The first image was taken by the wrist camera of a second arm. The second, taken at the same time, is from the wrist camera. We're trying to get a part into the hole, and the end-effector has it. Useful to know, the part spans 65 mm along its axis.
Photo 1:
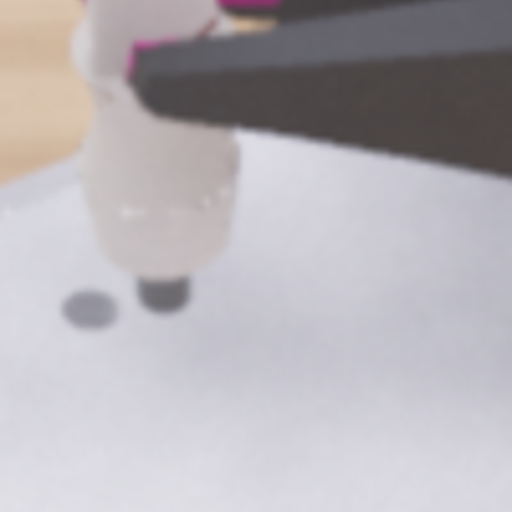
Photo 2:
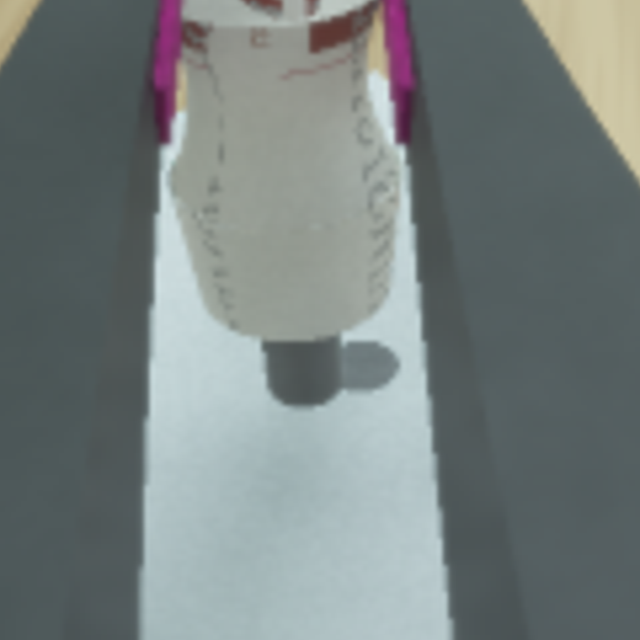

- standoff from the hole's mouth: 4.5 mm
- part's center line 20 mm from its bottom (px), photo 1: [158, 155]
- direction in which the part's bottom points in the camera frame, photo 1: [0.08, 0.74, 0.67]
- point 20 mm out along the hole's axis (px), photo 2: [347, 174]
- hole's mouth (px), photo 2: [360, 365]
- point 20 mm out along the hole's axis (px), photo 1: [98, 169]
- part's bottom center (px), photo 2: [305, 385]
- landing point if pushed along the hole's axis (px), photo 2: [310, 424]
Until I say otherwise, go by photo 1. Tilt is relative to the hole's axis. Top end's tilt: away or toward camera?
toward
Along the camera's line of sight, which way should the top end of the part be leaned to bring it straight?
Away from the camera
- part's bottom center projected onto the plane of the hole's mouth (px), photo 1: [162, 326]
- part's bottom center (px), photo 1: [164, 295]
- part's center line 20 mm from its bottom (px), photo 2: [284, 165]
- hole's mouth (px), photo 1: [90, 310]
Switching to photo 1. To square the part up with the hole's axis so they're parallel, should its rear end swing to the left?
no
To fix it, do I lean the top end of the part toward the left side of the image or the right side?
Right side
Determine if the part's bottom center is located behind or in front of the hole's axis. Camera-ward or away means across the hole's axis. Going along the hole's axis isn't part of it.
in front
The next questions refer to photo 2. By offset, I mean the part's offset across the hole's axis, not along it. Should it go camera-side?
No.
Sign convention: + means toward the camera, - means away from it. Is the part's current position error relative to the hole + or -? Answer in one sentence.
The error is +.
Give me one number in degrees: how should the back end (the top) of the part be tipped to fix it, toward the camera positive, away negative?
+5°
